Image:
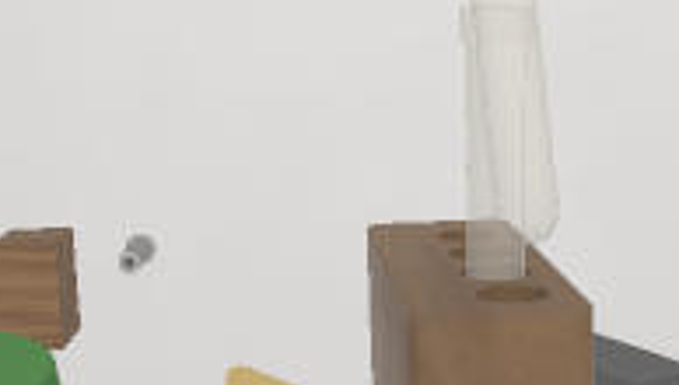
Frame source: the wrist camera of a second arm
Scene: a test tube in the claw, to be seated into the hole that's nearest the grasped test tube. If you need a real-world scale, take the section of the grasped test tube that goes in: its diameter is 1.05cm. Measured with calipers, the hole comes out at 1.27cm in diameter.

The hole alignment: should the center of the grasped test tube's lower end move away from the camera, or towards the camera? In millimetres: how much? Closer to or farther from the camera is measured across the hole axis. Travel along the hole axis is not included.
Can't tell exactly from this view: somewhere between 6.0 mm towards and 5.0 mm away. A closer look or another angle would help.

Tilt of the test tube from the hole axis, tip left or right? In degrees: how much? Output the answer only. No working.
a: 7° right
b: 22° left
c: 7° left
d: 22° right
a

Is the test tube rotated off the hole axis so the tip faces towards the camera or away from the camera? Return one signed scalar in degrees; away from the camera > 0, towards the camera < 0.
0

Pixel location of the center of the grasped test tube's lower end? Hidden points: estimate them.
[531, 242]

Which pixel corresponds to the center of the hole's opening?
[513, 293]

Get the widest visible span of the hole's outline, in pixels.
74 px

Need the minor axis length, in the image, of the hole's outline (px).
19 px

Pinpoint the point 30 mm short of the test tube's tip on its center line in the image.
[510, 63]

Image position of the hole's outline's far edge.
[513, 284]

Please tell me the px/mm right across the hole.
5.9

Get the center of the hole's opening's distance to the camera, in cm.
21.7 cm

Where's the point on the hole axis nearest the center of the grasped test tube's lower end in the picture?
[512, 239]

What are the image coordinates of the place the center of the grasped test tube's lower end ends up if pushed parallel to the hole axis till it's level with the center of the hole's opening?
[531, 297]

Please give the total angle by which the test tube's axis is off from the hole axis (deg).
7°
